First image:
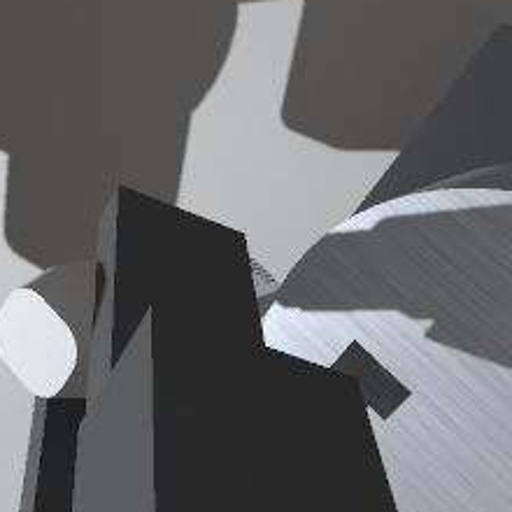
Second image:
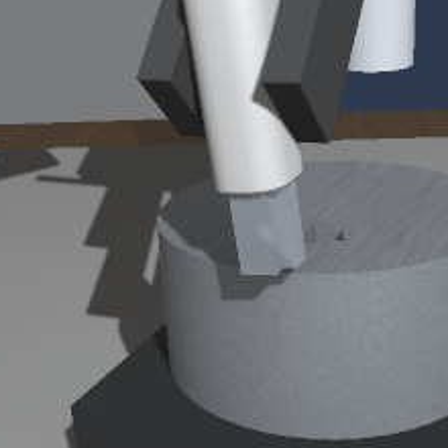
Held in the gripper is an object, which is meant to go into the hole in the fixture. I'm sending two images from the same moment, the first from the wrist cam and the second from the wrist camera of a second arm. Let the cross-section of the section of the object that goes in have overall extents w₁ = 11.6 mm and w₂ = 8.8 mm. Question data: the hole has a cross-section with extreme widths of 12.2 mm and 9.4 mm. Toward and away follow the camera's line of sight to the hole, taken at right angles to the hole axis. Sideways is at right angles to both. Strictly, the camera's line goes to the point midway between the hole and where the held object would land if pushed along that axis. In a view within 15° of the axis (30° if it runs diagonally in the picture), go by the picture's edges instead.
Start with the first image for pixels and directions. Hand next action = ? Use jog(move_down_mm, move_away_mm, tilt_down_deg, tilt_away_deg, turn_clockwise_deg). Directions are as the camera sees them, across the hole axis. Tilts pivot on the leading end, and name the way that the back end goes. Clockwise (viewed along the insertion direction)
jog(24.0, -7.6, 2, 6, 1)
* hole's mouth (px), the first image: [369, 380]
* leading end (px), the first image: [250, 279]
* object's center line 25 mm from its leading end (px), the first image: [168, 303]
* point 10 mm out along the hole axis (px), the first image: [342, 400]
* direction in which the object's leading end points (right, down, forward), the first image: [0.58, -0.16, 0.80]
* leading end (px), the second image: [271, 263]
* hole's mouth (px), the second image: [321, 233]
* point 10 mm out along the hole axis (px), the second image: [321, 185]
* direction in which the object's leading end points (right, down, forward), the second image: [0.17, 0.93, 0.31]
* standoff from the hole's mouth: 3 mm
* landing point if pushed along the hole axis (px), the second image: [272, 281]
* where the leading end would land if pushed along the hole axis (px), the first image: [260, 275]
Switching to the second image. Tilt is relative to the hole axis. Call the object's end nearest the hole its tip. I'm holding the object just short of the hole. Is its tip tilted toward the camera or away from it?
Toward the camera.
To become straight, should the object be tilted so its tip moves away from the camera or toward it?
It should be tilted so its tip moves away from the camera.
